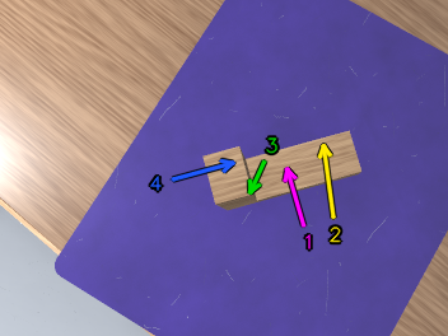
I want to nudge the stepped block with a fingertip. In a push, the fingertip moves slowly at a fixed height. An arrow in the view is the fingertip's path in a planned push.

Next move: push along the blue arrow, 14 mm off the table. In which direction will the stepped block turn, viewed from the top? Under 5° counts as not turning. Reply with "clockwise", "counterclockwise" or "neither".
clockwise
